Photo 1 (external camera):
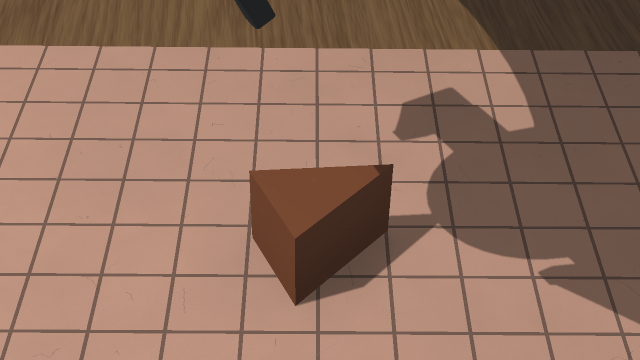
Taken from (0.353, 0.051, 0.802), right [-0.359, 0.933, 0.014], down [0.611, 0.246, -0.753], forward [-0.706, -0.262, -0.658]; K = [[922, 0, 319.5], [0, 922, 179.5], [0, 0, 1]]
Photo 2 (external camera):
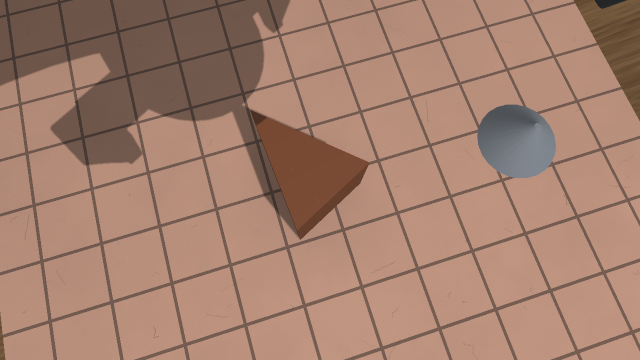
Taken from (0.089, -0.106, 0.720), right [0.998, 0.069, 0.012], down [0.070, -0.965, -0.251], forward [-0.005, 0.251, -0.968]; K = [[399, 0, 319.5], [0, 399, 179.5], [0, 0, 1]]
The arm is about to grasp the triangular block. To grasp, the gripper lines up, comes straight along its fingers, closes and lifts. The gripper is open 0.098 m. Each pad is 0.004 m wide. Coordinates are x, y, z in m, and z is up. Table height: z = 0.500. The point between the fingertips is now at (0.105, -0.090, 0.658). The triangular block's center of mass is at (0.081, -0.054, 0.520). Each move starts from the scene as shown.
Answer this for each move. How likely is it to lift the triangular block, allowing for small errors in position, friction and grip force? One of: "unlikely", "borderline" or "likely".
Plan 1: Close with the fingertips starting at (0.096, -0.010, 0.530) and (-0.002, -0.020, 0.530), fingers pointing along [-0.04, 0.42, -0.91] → unlikely
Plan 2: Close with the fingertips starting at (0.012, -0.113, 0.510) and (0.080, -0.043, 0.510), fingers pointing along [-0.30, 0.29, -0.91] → unlikely
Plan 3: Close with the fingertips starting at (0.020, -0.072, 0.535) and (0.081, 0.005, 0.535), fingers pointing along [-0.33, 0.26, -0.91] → likely
